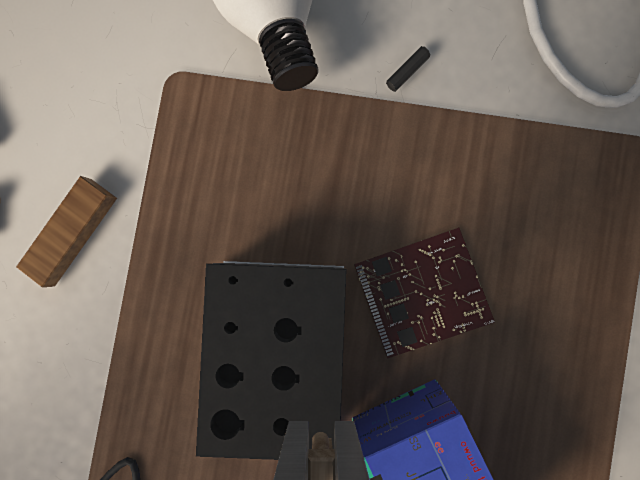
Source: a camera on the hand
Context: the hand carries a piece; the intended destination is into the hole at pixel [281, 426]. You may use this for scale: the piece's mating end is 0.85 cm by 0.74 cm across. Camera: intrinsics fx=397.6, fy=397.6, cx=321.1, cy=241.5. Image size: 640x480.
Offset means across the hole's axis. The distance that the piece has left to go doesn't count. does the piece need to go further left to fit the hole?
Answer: yes
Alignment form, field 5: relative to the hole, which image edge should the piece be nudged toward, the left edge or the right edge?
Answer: Left edge
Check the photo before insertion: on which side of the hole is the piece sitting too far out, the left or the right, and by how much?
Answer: The right, 18.6 mm
